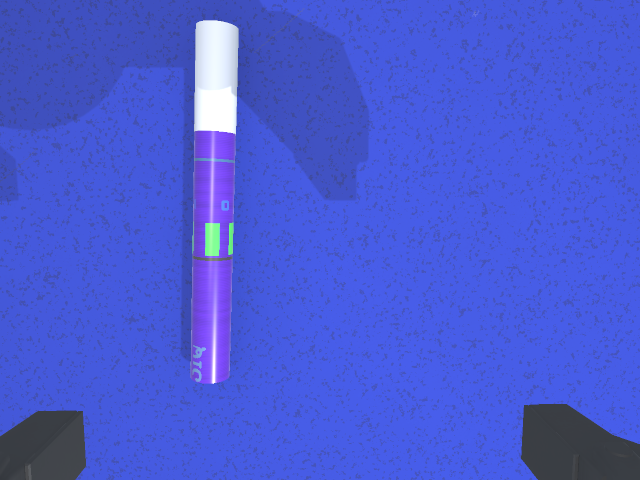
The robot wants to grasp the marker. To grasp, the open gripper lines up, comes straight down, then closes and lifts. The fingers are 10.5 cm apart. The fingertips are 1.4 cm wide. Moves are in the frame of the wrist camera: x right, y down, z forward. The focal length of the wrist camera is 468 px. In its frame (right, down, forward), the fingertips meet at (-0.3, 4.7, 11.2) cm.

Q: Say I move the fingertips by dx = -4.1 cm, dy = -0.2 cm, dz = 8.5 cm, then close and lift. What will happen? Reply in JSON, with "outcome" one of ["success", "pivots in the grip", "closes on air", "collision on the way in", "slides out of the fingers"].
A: {"outcome": "success"}
